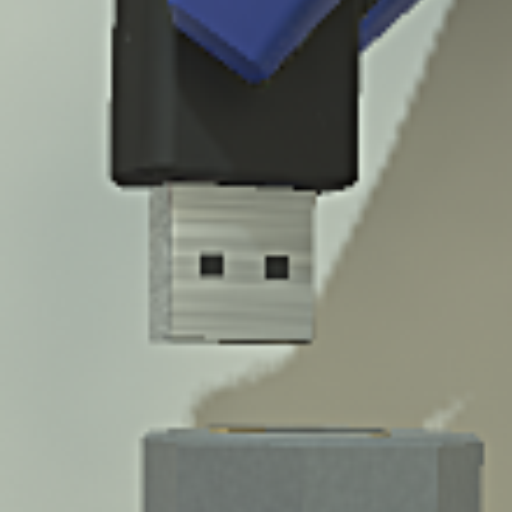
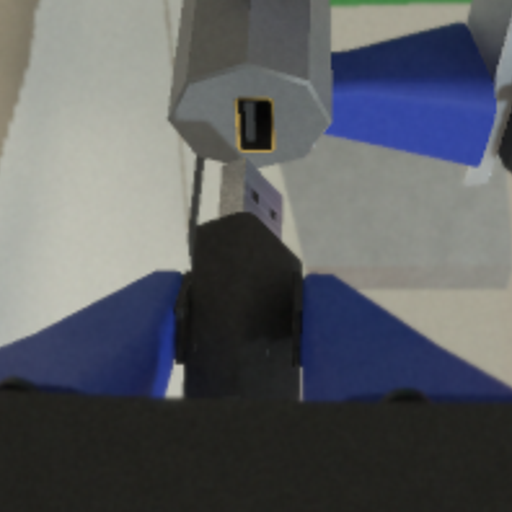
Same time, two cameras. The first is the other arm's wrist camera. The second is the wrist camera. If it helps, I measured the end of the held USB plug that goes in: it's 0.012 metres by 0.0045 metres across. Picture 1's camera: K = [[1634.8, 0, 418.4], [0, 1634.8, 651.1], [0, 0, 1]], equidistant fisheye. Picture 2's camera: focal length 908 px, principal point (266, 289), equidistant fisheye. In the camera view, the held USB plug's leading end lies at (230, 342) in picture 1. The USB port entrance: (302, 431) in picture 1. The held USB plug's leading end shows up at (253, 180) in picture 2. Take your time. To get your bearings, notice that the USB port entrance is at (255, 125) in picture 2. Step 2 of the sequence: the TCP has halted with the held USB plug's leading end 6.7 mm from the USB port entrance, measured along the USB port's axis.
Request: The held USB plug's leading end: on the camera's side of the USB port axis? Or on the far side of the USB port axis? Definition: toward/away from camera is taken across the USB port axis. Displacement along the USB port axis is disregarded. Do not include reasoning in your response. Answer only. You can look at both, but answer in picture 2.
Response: far side
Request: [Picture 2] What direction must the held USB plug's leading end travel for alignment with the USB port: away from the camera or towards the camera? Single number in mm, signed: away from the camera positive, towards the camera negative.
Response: -6
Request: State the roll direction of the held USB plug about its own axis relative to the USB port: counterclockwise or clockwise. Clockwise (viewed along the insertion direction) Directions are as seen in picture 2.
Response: counterclockwise
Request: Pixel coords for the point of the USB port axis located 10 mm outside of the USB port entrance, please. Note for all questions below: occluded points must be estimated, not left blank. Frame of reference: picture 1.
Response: (303, 300)
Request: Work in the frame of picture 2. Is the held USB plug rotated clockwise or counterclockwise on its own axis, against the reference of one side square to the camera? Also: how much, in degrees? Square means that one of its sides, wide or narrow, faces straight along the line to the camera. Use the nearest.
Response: counterclockwise, 32°
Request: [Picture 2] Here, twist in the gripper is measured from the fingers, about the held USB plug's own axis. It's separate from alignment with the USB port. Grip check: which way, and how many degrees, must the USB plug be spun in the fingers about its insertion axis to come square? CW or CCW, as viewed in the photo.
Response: CW 29°
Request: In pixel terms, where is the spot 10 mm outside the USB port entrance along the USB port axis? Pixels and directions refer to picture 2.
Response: (252, 176)
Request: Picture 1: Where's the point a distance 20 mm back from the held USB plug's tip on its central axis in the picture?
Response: (235, 83)
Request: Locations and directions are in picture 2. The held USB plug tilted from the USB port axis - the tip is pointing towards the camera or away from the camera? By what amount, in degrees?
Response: 0°
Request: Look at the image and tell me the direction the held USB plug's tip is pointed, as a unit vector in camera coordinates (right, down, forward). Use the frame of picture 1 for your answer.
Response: [-0.02, 0.99, 0.17]
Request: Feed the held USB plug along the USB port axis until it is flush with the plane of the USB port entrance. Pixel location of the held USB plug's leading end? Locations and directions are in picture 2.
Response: (254, 147)
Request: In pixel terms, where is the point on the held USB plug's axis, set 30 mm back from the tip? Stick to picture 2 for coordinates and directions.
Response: (245, 351)
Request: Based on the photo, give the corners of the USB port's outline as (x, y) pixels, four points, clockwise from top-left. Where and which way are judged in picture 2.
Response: (237, 99), (270, 99), (271, 150), (240, 149)
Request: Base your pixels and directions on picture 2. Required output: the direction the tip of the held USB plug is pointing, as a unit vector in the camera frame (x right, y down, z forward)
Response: [0.03, -0.87, 0.49]
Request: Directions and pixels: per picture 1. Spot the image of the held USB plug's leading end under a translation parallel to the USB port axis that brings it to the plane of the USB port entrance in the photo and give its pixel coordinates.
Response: (229, 431)
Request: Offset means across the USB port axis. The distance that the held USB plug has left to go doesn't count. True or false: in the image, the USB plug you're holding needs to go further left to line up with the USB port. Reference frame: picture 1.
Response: False
